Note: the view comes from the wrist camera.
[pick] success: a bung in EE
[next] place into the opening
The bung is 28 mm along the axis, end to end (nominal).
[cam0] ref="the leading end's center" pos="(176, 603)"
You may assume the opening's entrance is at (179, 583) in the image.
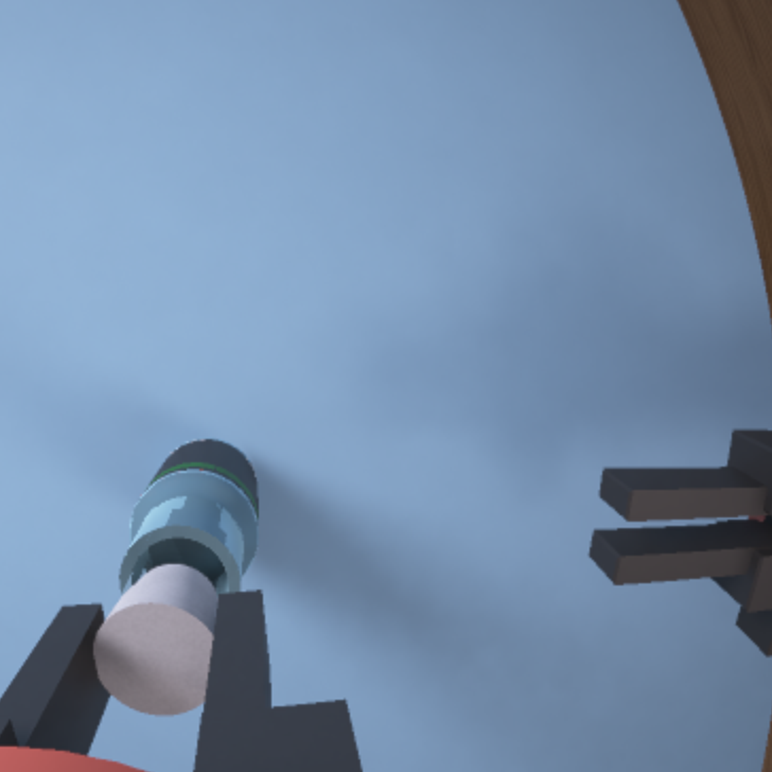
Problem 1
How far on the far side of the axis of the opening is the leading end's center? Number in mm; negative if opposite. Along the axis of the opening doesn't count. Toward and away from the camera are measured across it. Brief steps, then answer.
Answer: Leading end at (176, 603), opening at (179, 583)
Gap along the axis ≈ 15.4 mm
Pushed straight in, it lands at (182, 579)
Its miss has a component of 4.8 px towards the camera
Scale that way ≈ 3.55 px/mm
Offset = 4.8 / 3.55 = 1.4 mm
So: -1.4

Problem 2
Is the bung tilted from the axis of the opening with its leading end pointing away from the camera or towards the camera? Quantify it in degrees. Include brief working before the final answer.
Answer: Leading end at (176, 603)
20 mm back along its center line: (162, 643)
If it were straight, that would be at (165, 642)
The difference has a component of 1.4 px away from the camera
At about 4.19 px/mm, that's 1.4 / 4.19 = 0.3 mm
Its back end leans asin(0.3 / 20) = 1° that way, so its leading end points towards the camera
So: 1° towards

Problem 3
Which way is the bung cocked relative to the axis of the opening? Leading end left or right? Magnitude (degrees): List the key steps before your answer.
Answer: Leading end at (176, 603)
20 mm back along its center line: (162, 643)
If it were straight, that would be at (165, 642)
The difference has a component of 2.1 px left
At about 4.83 px/mm, that's 2.1 / 4.83 = 0.4 mm
Its back end leans asin(0.4 / 20) = 1° that way, so its leading end points right
So: 1° right

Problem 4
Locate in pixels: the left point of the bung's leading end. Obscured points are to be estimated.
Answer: (135, 591)

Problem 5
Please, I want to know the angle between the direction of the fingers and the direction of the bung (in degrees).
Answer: 2
